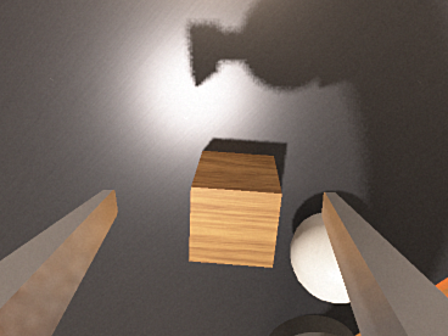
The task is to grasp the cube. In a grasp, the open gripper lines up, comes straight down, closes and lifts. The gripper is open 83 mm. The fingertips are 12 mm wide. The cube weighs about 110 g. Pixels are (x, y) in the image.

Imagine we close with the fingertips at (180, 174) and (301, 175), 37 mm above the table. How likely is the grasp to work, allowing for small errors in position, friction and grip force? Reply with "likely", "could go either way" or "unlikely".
likely
